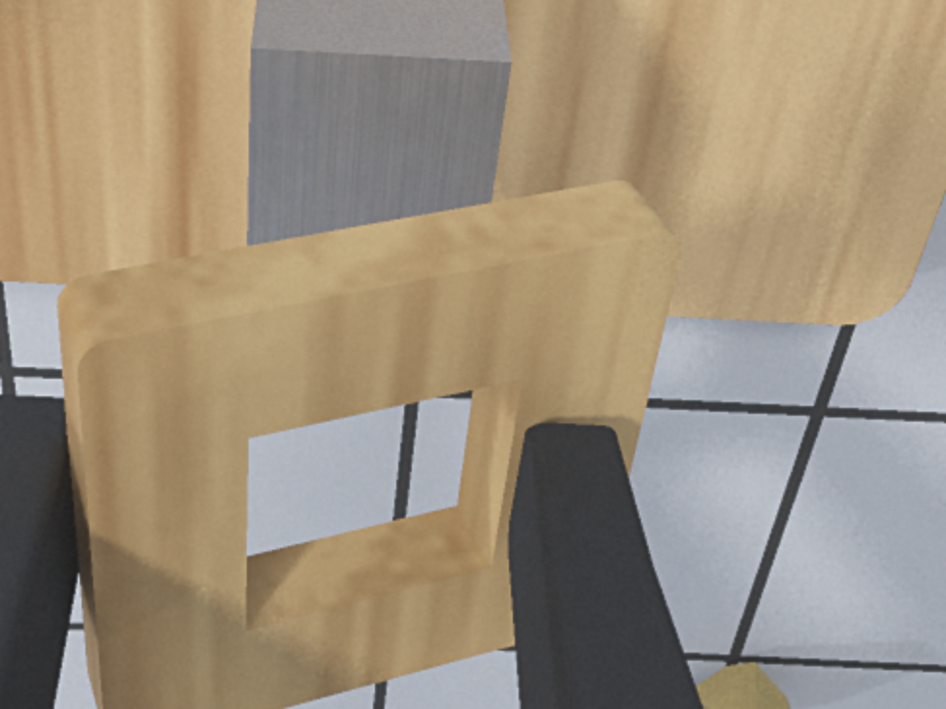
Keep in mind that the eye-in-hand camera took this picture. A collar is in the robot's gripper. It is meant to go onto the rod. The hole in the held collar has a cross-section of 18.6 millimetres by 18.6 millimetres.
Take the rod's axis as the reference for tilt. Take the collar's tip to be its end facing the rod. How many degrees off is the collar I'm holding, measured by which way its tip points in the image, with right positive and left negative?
-21°
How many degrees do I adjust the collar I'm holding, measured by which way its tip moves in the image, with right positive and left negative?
21°
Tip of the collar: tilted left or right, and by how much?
Left by 21°
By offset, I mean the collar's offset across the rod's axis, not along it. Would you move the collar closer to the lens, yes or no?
Yes
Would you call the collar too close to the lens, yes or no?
No
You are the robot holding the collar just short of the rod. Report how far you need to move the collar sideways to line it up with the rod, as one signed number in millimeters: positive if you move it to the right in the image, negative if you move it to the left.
+2 mm
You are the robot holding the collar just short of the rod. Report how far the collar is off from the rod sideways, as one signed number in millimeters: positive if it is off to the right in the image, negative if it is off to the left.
-2 mm
